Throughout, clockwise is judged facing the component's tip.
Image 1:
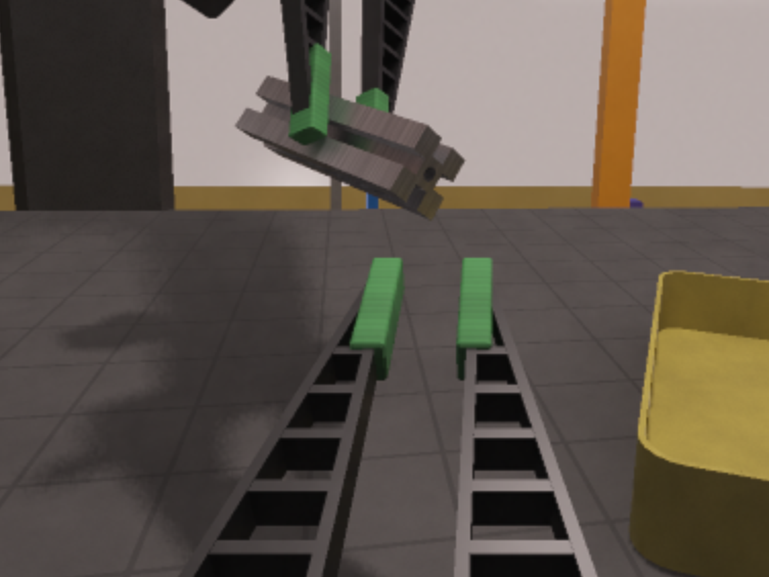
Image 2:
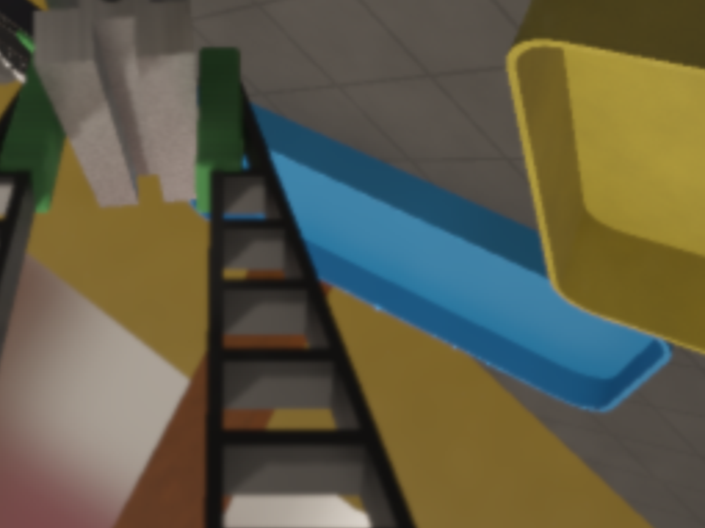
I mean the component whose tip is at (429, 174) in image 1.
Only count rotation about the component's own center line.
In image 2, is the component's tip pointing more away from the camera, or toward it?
Away
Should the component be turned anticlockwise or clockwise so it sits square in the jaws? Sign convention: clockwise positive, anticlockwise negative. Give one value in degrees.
-5
